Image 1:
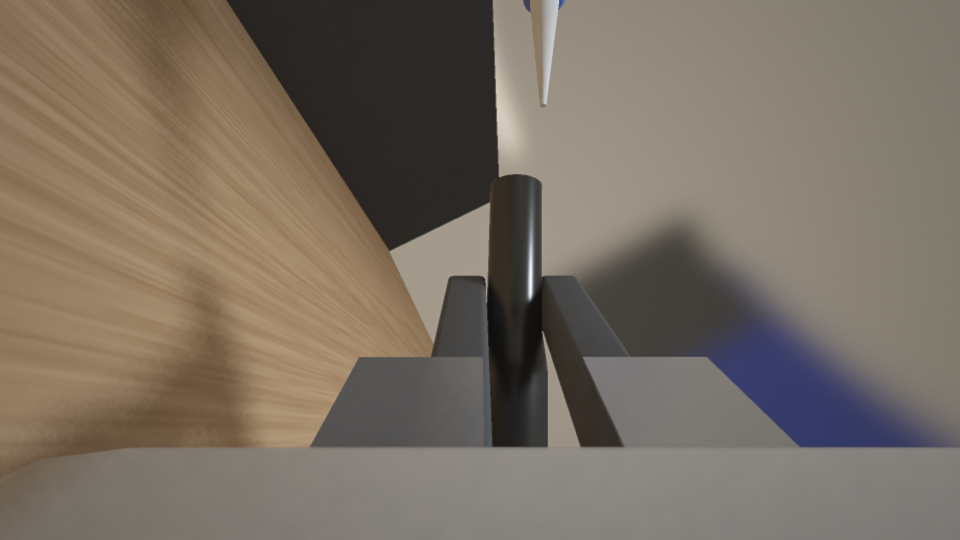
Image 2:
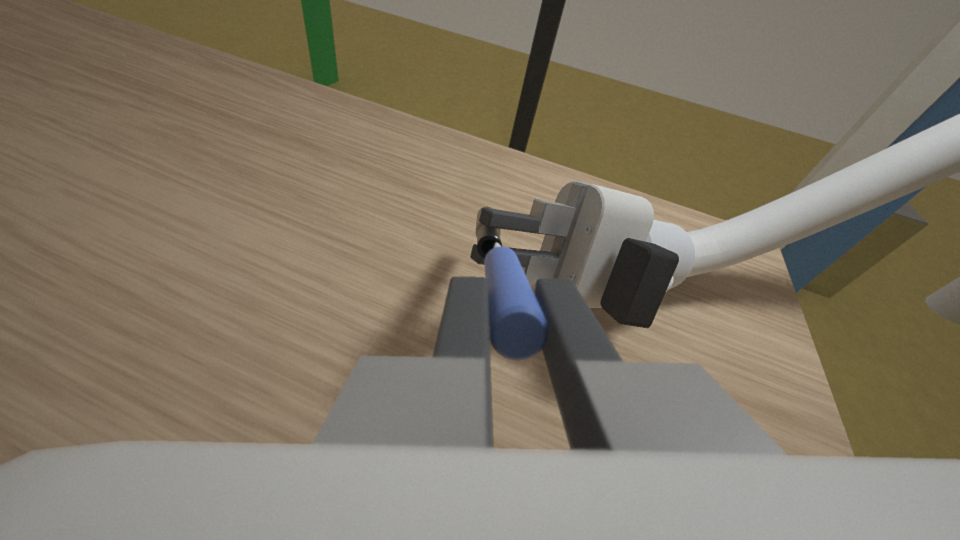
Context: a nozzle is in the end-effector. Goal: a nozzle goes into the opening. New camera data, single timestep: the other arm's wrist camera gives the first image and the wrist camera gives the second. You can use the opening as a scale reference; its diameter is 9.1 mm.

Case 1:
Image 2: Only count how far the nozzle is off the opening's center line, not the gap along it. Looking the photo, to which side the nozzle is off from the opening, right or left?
Right
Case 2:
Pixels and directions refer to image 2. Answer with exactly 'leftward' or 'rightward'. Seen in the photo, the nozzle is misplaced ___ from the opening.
rightward
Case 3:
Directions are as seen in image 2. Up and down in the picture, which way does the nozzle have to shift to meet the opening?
Down
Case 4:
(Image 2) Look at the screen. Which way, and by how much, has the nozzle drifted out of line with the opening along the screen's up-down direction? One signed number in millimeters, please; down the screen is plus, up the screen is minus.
-6 mm
